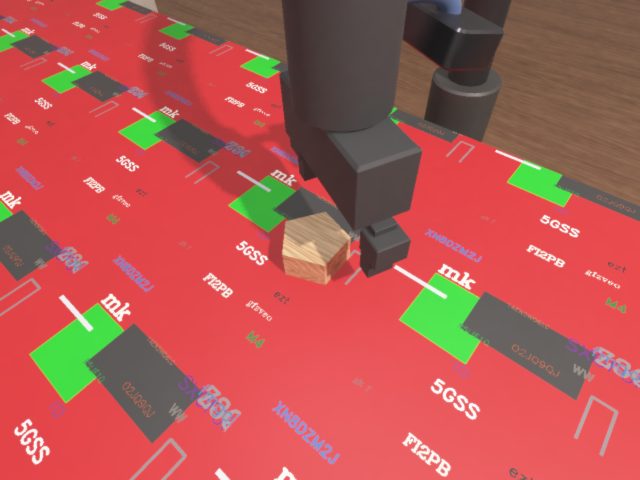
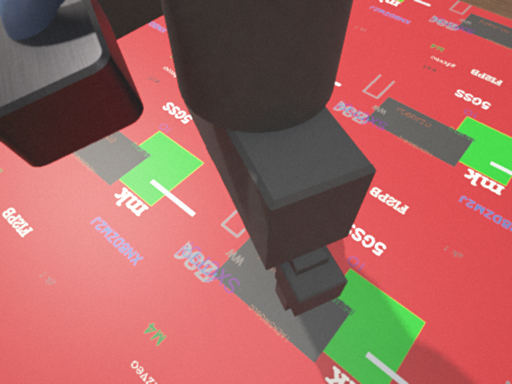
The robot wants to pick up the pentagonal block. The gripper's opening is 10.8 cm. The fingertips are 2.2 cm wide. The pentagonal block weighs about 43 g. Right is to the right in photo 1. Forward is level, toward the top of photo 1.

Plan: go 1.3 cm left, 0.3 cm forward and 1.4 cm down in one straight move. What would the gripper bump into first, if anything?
Nothing
